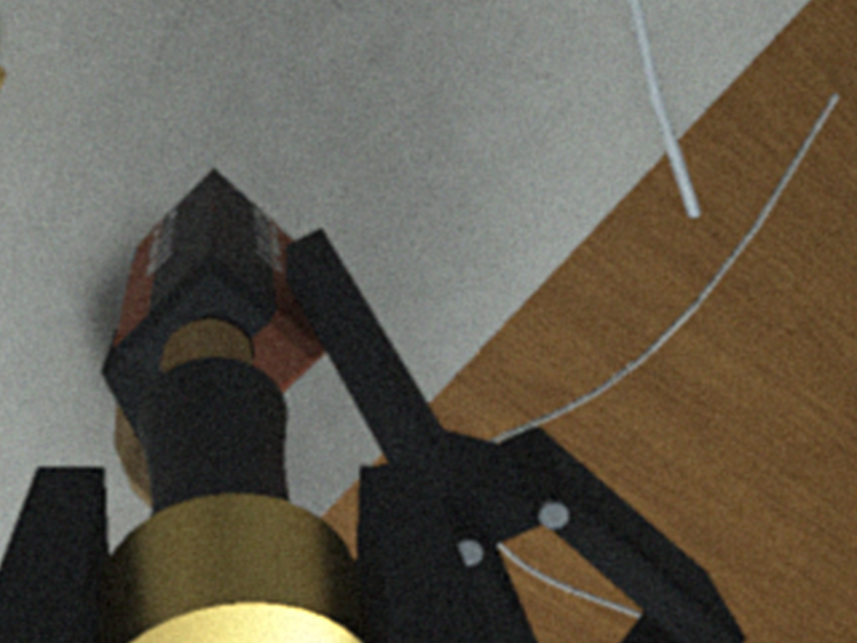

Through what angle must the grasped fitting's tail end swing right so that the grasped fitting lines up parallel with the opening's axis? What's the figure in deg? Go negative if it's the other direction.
-4.2
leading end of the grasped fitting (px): (206, 355)
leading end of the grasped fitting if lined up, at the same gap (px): (210, 443)
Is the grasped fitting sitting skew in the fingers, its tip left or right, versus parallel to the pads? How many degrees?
3.9° left
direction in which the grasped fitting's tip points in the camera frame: [-0.08, -0.48, 0.87]
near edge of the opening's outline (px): (214, 316)
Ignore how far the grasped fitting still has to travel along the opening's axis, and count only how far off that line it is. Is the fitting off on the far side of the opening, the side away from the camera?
No
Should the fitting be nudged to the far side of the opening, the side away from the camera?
Yes
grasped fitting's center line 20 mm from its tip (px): (216, 456)
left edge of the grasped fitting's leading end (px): (164, 355)
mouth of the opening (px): (213, 351)
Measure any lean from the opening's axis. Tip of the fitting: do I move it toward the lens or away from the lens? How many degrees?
Away from the lens, 8.4°
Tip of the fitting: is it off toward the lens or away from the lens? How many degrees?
Toward the lens, 8.4°
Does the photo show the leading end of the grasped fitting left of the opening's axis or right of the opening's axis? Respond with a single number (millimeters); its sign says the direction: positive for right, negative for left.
-0.9
